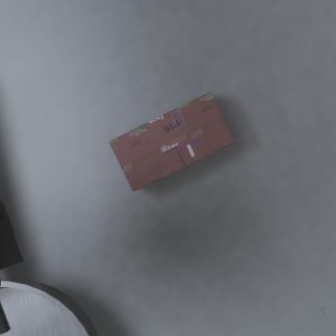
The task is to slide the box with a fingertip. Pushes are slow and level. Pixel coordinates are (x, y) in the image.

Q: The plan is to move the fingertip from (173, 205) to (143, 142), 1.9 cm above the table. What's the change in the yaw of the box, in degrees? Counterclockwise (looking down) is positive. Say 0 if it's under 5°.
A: -44

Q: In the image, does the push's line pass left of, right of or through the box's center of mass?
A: Left of it

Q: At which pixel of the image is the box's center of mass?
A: (173, 142)

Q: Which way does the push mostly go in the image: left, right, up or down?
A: up
